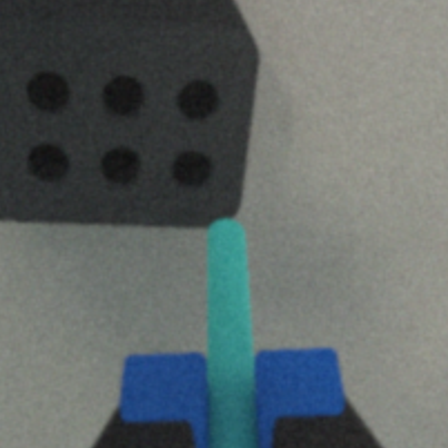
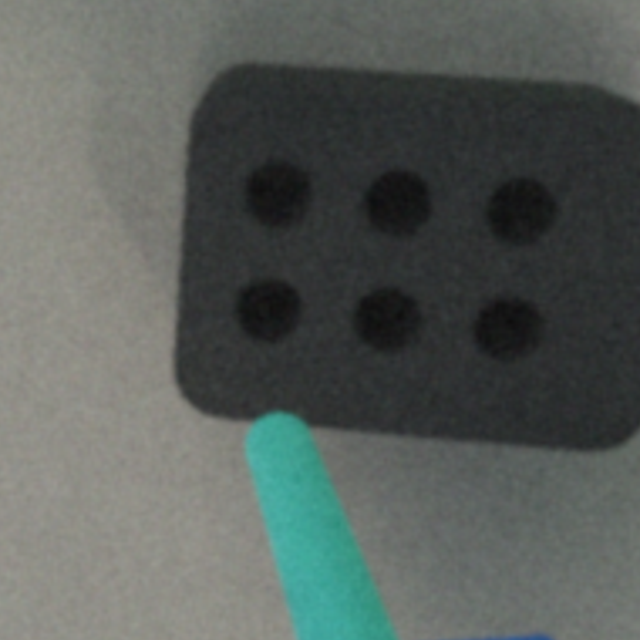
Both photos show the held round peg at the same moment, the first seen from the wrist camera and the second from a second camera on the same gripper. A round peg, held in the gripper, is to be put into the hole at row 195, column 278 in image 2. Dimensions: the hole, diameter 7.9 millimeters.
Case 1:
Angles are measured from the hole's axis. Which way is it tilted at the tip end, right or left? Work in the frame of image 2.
left
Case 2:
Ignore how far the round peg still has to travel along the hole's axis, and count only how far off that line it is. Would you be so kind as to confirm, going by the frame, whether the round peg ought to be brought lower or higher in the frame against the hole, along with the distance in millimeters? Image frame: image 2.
Higher, 13.0 mm
